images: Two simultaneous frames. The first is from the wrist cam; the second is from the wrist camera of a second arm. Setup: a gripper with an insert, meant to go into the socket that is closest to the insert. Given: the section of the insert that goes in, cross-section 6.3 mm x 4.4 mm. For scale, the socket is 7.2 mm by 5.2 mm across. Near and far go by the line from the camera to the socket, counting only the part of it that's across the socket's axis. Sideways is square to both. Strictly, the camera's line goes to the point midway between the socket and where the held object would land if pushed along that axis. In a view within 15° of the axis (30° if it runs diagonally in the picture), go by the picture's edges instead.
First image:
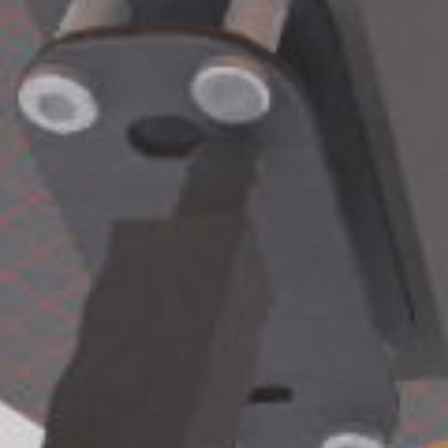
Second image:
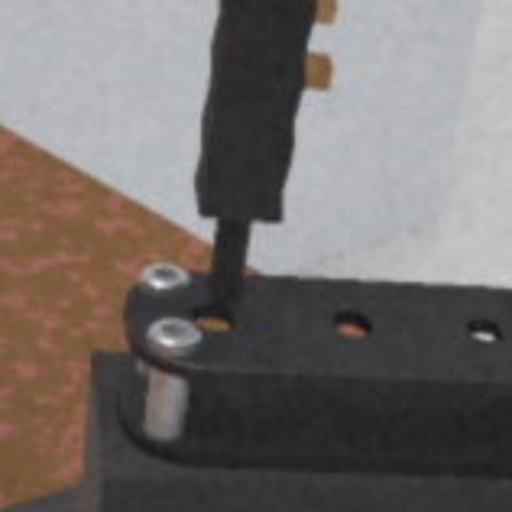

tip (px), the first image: (226, 157)
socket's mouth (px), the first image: (167, 137)
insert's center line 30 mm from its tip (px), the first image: (147, 426)
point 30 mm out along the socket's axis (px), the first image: (72, 401)
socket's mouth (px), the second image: (214, 316)
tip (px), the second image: (224, 290)
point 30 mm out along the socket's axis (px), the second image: (242, 95)
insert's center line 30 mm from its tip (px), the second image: (256, 70)
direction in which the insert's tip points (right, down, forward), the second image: [-0.11, 0.84, 0.54]
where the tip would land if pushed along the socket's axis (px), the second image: (223, 298)
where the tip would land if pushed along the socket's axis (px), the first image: (229, 148)

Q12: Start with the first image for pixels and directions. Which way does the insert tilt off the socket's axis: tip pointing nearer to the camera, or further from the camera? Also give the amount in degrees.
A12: 0°

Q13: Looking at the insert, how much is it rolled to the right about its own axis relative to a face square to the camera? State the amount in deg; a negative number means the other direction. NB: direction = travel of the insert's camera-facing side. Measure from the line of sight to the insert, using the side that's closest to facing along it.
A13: -24
